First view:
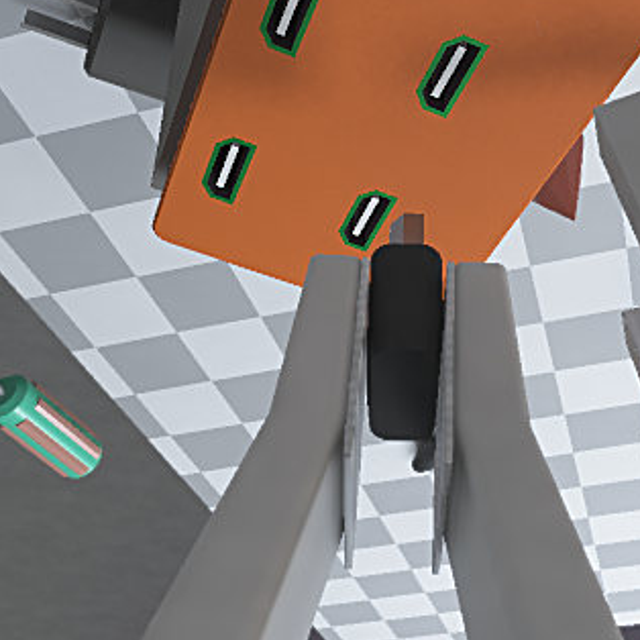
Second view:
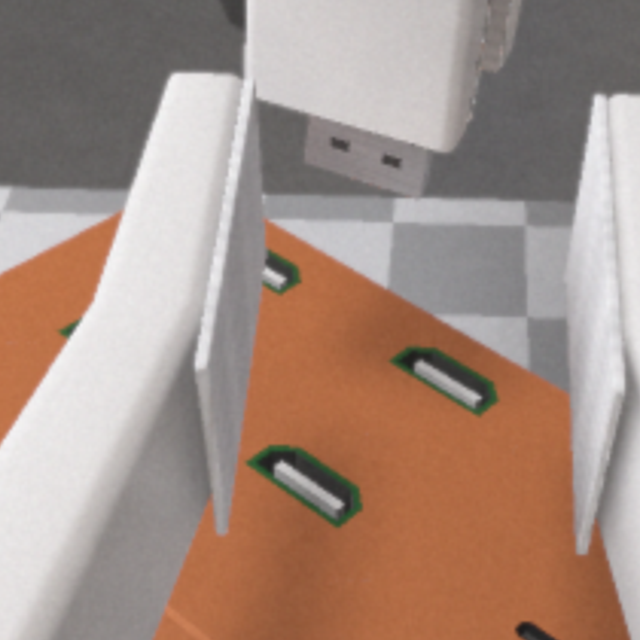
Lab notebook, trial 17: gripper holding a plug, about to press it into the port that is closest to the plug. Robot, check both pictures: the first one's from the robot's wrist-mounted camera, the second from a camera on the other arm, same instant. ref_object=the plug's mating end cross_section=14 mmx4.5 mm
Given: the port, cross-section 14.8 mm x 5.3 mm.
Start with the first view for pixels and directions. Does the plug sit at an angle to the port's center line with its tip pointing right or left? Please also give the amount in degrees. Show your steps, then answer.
Tip at (405, 251)
20 mm back along its center line: (403, 353)
If it were straight, that would be at (394, 363)
The difference has a component of 8.5 px right
At about 7.82 px/mm, that's 8.5 / 7.82 = 1.1 mm
Its rear end leans asin(1.1 / 20) = 3° that way, so its tip points left
=> Left, 3°

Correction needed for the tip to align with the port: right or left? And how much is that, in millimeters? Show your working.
Tip at (405, 251), port at (448, 75)
Gap along the axis ≈ 46.7 mm
Pushed straight in, it lands at (423, 54)
Its miss has a component of 26.4 px left
Scale that way ≈ 5.85 px/mm
Offset = 26.4 / 5.85 = 4.5 mm
=> Right, 4.5 mm

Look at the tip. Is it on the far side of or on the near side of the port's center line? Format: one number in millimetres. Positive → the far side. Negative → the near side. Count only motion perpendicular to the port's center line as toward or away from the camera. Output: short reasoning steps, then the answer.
The first view: tip at (405, 251), port at (448, 75)
The second view: tip at (367, 171), port at (309, 480)
Let g be the gap along the axis, d the offset away from the first view's camera, and s the offset to the right in the first view
s ≈ -4.5 mm
In the first view it looks 24.2 mm out along the axis: 0.59 g + 0.81 d + 0.02 s = 24.2
In the second view it looks 5.2 mm across the axis (right is positive): -0.94 d - 0.35 s = 5.2
Solving: g = 46.5 mm, d = -3.9 mm
=> -3.9

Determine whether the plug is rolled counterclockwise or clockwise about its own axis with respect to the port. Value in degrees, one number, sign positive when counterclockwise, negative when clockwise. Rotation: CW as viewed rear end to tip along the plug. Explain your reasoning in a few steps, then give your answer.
Across its tip, its midline runs from (389, 251) to (421, 252)
Matched to the port, that would run from (390, 246) to (419, 256)
So it's rolled about 22° counterclockwise
=> 22

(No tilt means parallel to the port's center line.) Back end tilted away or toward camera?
toward
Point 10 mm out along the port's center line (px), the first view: (445, 111)
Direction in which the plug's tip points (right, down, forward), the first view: [0.02, -0.72, 0.70]
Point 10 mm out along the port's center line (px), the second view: (311, 424)
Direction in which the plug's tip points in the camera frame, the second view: [-0.14, 0.76, 0.64]
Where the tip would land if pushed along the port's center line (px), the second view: (349, 466)

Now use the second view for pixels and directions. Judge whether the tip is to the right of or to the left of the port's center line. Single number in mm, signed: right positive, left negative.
5.1
